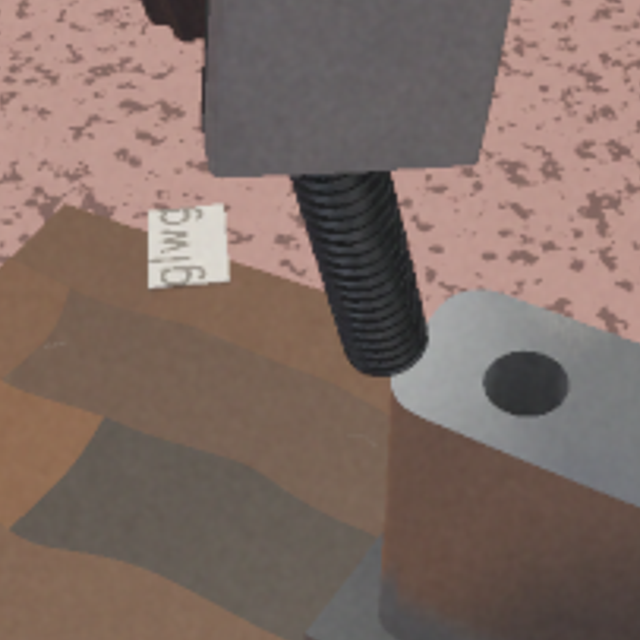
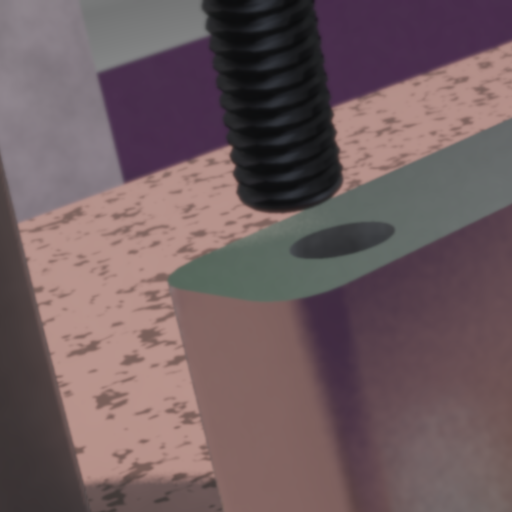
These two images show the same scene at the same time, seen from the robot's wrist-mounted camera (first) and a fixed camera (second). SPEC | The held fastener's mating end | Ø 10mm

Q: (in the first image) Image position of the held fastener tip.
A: x=387, y=344
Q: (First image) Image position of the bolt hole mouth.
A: x=526, y=383
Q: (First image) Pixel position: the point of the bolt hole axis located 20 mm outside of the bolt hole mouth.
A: x=543, y=263
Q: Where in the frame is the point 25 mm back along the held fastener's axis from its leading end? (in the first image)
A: x=346, y=195
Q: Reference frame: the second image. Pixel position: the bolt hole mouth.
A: x=342, y=240
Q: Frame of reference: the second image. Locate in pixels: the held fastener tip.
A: x=291, y=189
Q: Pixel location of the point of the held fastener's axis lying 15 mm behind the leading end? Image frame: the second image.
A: x=264, y=37
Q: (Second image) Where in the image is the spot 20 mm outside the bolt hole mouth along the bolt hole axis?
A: x=300, y=45
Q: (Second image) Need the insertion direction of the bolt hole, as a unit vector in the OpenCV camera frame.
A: [0.19, 0.93, 0.31]
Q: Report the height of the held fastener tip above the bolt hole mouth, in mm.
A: 11 mm
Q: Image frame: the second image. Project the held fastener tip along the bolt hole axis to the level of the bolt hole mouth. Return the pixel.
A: x=315, y=300
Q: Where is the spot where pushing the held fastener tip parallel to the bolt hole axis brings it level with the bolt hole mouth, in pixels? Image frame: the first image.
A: x=385, y=404
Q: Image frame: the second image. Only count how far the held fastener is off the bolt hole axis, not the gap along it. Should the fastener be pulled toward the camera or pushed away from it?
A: pushed
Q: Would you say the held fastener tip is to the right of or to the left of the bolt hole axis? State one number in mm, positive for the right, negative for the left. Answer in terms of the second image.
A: -4
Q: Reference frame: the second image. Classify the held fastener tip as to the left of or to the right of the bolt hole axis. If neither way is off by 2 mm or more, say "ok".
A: Left
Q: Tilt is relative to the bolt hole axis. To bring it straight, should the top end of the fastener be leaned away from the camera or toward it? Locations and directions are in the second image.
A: Lean it 12 degrees away from the camera.
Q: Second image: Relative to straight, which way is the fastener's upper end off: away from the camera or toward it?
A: Its upper end is off toward the camera.
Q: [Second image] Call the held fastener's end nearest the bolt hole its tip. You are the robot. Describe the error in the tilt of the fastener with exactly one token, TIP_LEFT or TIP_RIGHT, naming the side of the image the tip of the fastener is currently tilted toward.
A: TIP_LEFT
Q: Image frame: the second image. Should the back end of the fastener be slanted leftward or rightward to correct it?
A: It should be slanted leftward.
